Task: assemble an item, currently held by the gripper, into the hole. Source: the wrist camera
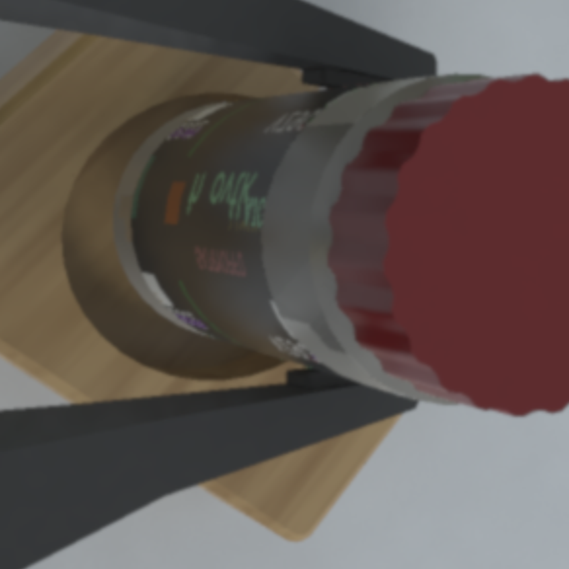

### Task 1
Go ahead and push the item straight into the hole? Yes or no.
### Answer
Yes. It's lined up and straight, so push it straight in.

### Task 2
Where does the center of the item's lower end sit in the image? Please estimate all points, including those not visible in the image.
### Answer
(241, 219)

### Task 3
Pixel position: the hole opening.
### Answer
(229, 237)

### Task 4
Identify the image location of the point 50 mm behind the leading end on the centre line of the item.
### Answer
(389, 232)

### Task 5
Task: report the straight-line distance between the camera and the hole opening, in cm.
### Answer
18.9 cm

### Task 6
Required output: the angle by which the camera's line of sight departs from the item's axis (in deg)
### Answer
19.5 degrees

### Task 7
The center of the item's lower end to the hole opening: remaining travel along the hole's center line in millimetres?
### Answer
1.1 mm

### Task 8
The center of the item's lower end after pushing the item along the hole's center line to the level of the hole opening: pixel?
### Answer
(239, 219)

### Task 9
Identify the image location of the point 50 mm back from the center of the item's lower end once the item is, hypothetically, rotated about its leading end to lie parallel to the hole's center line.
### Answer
(389, 232)

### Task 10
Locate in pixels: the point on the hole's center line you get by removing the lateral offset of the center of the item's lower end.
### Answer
(231, 237)
